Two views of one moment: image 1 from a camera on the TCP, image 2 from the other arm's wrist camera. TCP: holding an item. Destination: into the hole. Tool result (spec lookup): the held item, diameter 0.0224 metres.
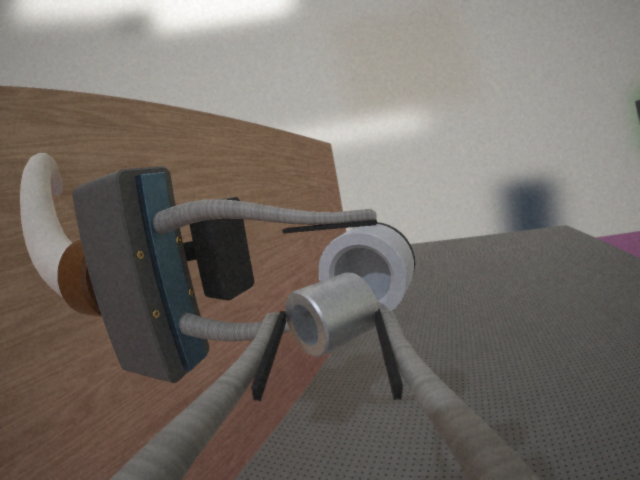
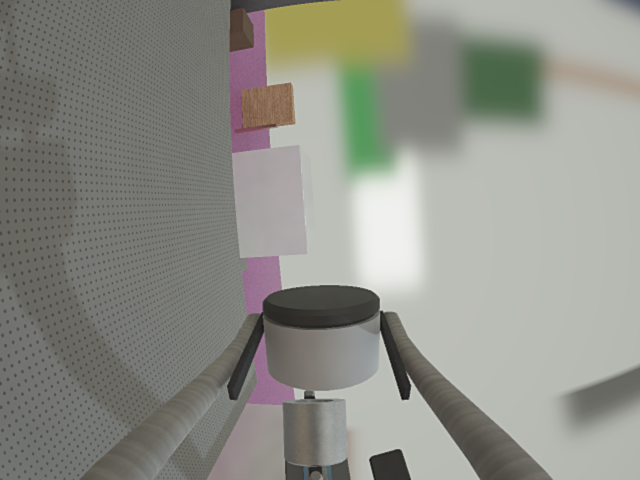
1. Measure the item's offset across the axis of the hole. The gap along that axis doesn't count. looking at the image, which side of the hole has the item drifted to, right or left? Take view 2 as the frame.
left

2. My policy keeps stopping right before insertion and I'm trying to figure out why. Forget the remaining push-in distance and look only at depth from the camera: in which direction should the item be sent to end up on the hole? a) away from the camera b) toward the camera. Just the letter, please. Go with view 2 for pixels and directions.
b

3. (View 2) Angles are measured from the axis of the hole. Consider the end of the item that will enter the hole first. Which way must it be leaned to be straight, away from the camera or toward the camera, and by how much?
Toward the camera, 27°
